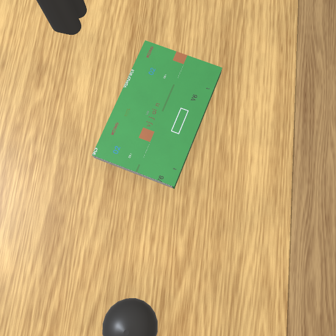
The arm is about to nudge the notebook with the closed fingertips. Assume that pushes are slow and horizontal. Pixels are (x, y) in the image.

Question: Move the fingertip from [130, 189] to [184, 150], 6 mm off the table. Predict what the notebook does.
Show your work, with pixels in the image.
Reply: In the image, it goes mostly right.
The center of mass is at [159, 112].
The push's line passes below the center of mass.
Pushing right, below the center of mass, turns it counterclockwise.
Answer: It slides, and turns counterclockwise by about 25° (seen from above).
